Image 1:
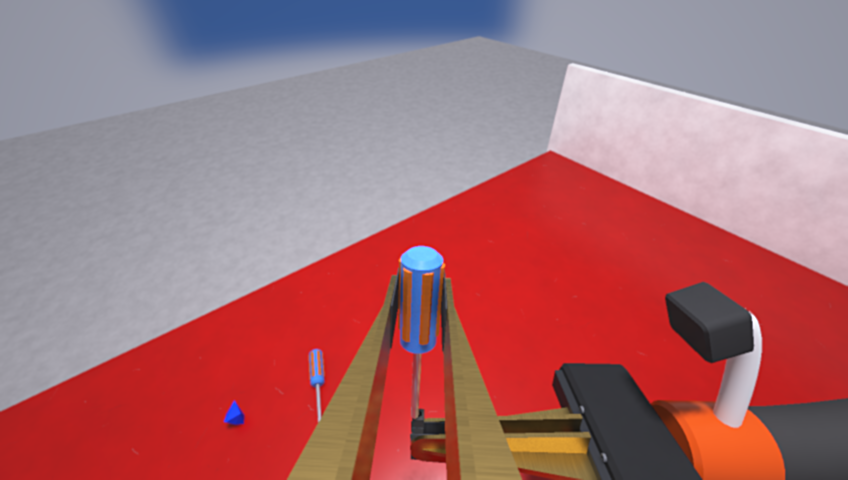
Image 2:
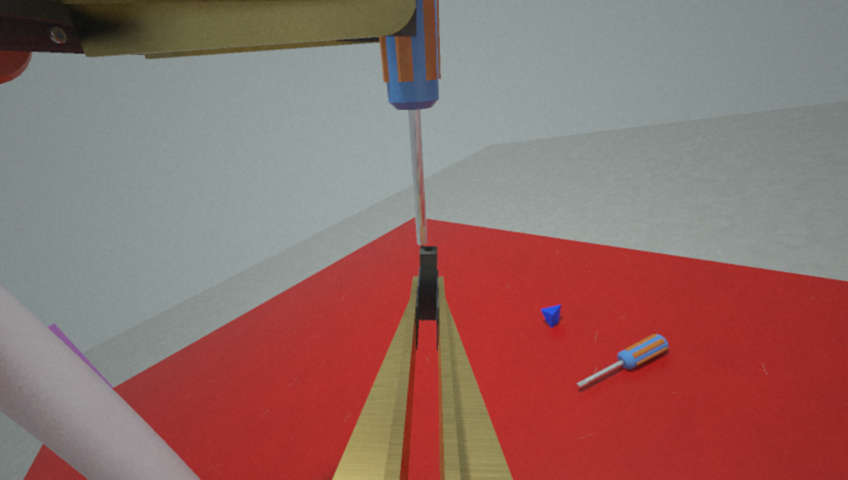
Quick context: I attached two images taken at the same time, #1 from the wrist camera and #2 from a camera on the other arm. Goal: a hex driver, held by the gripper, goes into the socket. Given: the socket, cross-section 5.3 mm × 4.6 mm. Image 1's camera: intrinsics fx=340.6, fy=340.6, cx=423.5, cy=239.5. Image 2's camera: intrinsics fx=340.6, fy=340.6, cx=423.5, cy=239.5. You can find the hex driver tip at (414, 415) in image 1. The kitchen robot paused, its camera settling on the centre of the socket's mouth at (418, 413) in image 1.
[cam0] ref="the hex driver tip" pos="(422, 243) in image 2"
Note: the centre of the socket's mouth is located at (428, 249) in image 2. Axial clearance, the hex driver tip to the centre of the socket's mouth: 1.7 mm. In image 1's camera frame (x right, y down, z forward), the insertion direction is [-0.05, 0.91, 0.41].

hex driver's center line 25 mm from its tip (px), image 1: (415, 388)
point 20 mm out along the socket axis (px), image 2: (428, 210)
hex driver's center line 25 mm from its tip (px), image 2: (419, 194)
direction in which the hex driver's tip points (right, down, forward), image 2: [0.05, 0.89, 0.45]
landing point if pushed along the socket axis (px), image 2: (422, 246)
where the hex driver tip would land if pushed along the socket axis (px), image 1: (414, 417)
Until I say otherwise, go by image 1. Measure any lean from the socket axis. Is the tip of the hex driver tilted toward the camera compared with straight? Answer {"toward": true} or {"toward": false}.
{"toward": false}
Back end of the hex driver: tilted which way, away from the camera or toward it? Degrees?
Toward the camera, 3°
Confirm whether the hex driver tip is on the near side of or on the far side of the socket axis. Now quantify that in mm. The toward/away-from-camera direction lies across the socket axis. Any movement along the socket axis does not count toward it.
3 mm to the near side
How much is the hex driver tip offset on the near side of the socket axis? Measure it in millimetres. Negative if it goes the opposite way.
3
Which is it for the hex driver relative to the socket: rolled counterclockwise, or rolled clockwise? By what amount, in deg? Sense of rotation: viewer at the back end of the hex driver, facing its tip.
Can't tell exactly from this view: somewhere between 8° clockwise and 22° counterclockwise. A closer look or another angle would help.
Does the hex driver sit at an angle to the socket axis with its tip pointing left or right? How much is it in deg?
0°
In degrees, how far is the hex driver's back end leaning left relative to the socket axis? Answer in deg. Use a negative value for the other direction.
0
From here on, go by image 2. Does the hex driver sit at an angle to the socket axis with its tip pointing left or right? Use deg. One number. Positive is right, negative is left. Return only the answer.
3
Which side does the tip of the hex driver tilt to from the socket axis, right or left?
right
